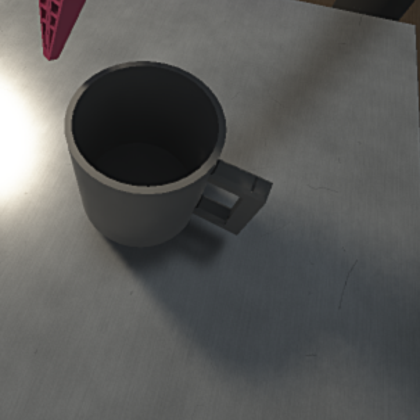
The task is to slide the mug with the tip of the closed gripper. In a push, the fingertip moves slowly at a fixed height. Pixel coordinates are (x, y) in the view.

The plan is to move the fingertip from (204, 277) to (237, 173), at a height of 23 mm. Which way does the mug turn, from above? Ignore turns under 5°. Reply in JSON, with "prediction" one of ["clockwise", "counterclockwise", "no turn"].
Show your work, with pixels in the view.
In the view, it goes mostly up.
The center of mass is at (149, 170). Projected to the push's height, it's at (148, 179).
The push's line passes right of the center of mass.
Pushing up, right of the center of mass, turns it counterclockwise.
Answer: {"prediction": "counterclockwise"}
